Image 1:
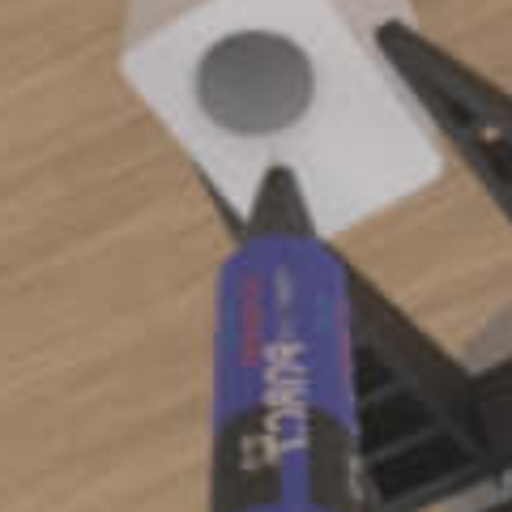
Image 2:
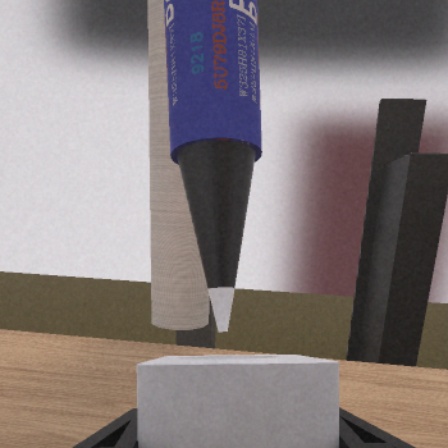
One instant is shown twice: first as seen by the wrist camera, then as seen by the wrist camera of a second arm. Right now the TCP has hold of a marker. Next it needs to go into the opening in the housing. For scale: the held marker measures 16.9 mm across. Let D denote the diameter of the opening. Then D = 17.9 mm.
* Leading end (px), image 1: [278, 147]
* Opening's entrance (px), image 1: [254, 90]
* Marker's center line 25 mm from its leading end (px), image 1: [280, 252]
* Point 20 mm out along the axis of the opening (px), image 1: [255, 163]
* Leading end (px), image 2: [222, 331]
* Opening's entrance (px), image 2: [227, 357]
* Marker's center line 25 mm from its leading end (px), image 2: [217, 196]
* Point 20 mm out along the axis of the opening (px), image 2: [226, 259]
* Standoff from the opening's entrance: 5.1 mm
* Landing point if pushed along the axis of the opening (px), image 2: [223, 358]
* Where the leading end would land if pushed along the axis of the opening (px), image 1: [277, 129]
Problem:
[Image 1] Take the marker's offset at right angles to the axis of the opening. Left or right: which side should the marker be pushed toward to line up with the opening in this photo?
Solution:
left
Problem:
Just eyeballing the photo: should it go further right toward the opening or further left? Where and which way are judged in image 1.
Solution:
It should go further left.
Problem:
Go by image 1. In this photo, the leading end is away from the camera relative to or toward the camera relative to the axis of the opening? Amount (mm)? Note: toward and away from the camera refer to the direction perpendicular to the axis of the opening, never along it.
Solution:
Away, 6.8 mm
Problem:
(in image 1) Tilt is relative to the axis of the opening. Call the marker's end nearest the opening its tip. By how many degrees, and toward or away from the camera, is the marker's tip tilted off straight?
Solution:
2 degrees, toward the camera.
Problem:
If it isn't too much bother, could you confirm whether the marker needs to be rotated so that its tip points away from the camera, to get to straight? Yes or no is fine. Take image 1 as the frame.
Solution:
Yes
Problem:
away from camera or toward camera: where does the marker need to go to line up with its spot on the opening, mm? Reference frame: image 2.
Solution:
away from camera, 7.5 mm
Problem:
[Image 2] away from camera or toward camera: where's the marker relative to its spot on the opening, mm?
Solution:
toward camera, 7.5 mm
